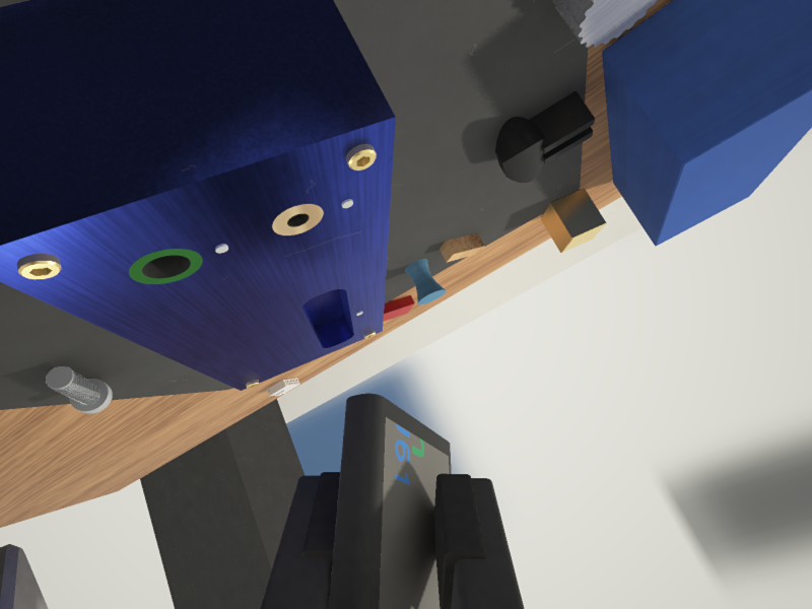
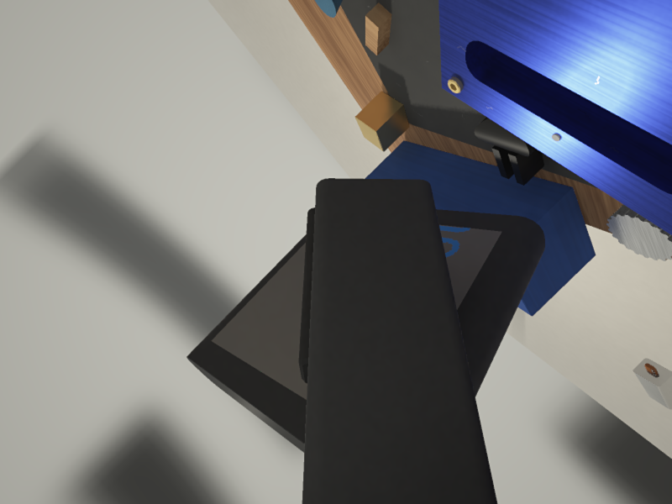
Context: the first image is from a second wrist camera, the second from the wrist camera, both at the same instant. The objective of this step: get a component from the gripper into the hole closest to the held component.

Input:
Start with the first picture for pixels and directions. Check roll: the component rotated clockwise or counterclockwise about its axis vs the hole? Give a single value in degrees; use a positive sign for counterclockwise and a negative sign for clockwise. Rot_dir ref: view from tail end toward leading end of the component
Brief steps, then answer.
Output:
Across its leading end, its midline runs from (388, 426) to (420, 422)
Matched to the hole, that would run from (386, 424) to (422, 424)
So it's rolled about 27° counterclockwise
Answer: 27
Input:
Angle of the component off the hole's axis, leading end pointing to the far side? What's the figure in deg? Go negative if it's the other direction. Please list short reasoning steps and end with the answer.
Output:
If it were straight, the component would be seen about 89° from end-on
It's seen about 72° from end-on
Its tail end leans 89 - 72 = 17° to the near side, so its leading end points to the far side
Answer: 17
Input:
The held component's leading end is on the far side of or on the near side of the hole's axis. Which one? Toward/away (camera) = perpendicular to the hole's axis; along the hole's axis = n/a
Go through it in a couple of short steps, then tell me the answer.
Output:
The first picture: leading end at (404, 424), hole at (332, 323)
The second picture: leading end at (420, 225), hole at (567, 112)
Let g be the gap along the axis, d the offset away from the first picture's camera, and s the offset to the right in the first picture
s ≈ 7.8 mm
In the first picture it looks 36.2 mm out along the axis: 0.96 g + 0.28 d - 0.01 s = 36.2
In the second picture it looks -5.1 mm across the axis (down is positive): -0.96 d + 0.29 s = -5.1
Solving: g = 35.6 mm, d = 7.7 mm
Answer: far side
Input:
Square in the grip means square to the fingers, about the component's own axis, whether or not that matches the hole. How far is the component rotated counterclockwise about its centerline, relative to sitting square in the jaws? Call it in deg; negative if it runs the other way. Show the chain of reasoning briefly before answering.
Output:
Across its leading end, its midline runs from (388, 426) to (420, 422)
Square in the fingers, that would run from (386, 424) to (422, 424)
So it's rolled about 28° counterclockwise
Answer: 28
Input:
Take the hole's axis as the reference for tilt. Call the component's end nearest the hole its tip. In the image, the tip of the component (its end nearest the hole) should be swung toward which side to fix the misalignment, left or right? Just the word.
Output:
left
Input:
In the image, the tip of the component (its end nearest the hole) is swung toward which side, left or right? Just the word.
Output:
right
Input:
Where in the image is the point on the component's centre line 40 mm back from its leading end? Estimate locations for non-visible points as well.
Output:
(402, 581)
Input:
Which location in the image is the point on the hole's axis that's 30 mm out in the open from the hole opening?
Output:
(371, 416)
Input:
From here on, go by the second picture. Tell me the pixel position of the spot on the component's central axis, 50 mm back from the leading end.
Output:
(280, 411)
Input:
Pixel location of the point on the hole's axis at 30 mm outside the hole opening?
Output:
(462, 215)
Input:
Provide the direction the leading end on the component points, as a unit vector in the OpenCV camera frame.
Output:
[0.58, -0.66, 0.48]
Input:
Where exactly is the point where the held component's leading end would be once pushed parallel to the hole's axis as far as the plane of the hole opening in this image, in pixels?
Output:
(529, 118)
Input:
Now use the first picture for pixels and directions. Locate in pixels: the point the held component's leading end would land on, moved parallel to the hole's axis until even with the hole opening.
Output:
(358, 320)
